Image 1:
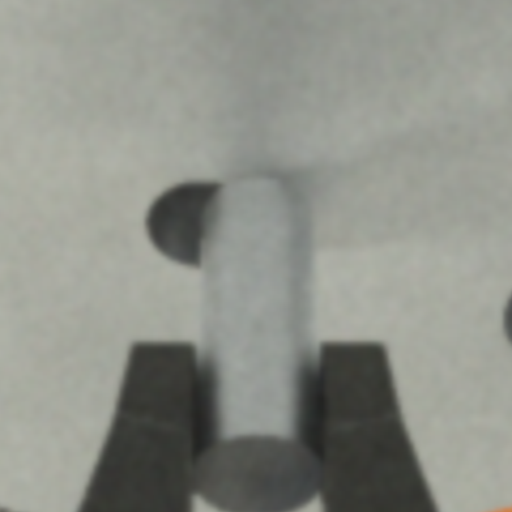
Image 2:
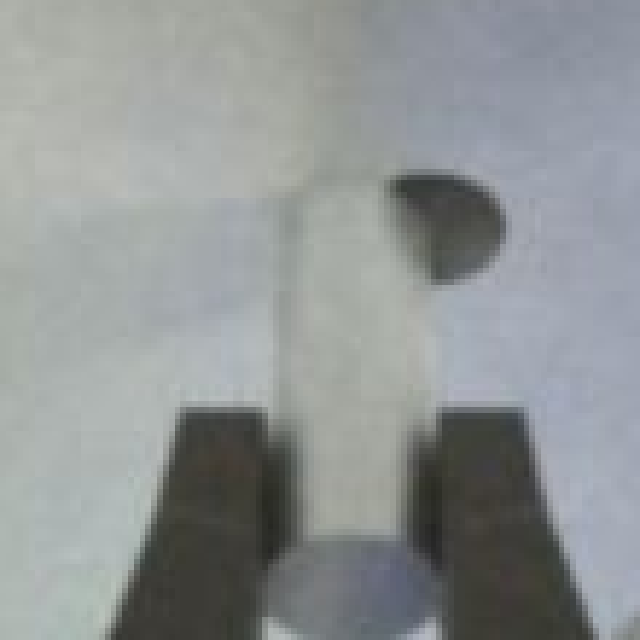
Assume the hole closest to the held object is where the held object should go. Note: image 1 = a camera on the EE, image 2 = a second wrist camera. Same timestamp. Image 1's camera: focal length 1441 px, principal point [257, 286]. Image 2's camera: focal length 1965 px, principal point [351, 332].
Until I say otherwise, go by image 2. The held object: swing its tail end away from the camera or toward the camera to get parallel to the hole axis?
Away
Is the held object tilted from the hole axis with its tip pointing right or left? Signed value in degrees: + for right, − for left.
0
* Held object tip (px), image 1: [257, 220]
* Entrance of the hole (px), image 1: [202, 225]
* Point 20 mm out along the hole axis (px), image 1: [195, 361]
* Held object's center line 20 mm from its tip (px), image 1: [257, 361]
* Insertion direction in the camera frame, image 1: [0.00, -0.67, 0.75]
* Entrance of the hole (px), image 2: [428, 230]
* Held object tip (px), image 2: [351, 242]
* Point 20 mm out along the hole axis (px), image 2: [436, 427]
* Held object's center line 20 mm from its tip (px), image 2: [351, 434]
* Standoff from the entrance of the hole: 0 mm
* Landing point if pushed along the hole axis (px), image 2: [351, 239]
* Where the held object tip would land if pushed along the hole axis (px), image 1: [257, 218]
